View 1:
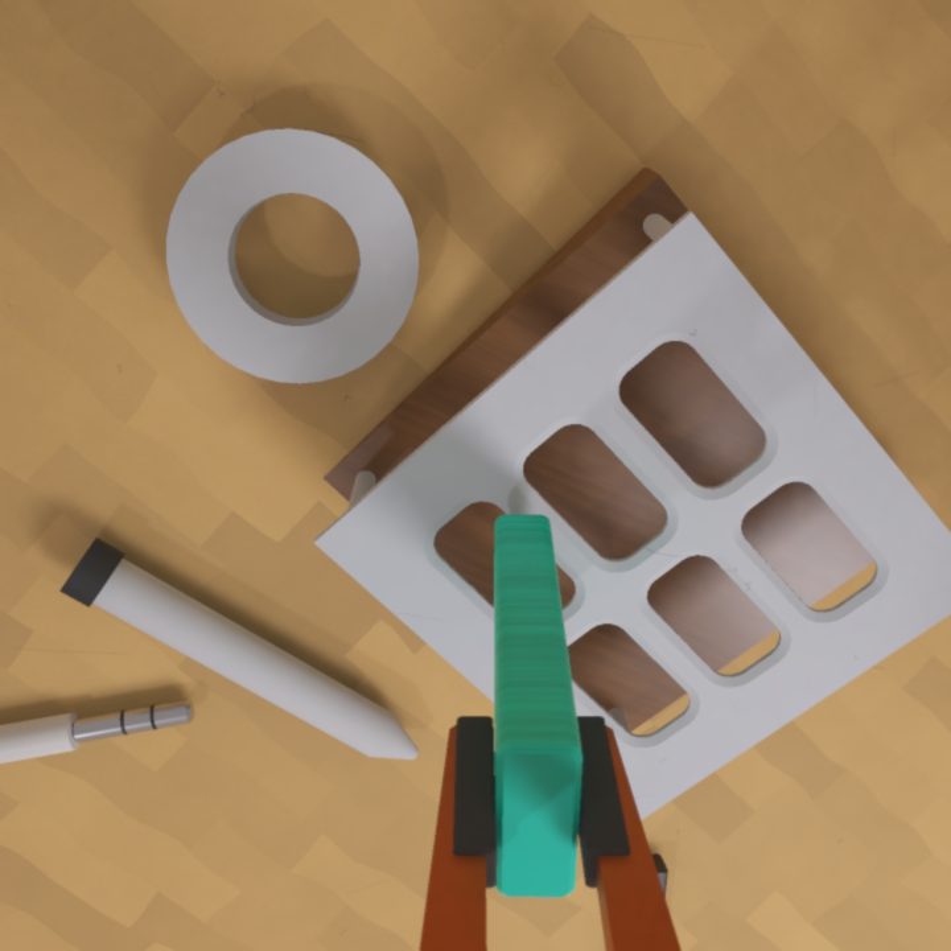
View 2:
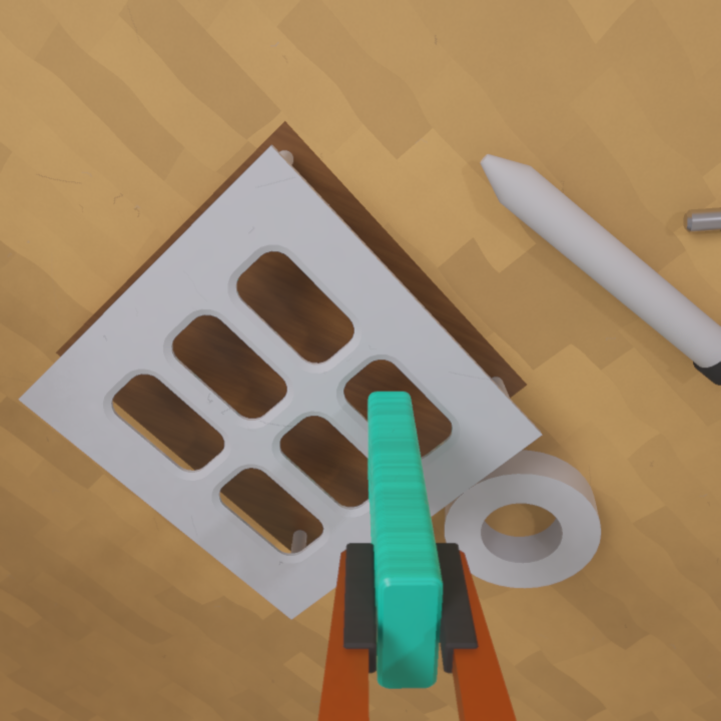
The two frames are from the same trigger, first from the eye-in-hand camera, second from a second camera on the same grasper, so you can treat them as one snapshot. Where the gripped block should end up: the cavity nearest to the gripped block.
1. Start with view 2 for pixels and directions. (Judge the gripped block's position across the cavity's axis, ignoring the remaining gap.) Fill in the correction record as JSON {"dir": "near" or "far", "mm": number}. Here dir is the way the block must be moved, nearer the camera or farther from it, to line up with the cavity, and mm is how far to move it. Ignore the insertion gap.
{"dir": "near", "mm": 3}

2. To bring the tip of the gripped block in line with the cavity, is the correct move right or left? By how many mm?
3 mm right

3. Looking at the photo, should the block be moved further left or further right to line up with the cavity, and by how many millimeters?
Further right, 3 mm

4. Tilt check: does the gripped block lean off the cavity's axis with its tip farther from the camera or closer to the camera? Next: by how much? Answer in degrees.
1° closer

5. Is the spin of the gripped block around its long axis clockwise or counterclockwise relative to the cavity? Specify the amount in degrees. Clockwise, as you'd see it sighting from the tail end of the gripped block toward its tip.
43° clockwise

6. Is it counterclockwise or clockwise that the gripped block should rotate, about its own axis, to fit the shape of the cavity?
counterclockwise
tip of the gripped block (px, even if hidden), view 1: [521, 571]
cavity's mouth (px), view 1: [505, 570]
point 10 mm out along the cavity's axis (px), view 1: [507, 594]
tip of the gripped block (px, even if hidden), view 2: [388, 433]
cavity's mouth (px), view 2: [398, 413]
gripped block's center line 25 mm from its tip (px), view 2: [393, 484]
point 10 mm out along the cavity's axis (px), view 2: [400, 430]
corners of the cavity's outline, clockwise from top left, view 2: [335, 393], [382, 353], [460, 432], [414, 468]
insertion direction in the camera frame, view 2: [0.00, -0.40, 0.92]
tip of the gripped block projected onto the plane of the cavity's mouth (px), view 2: [387, 423]
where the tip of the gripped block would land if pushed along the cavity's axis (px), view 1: [520, 557]
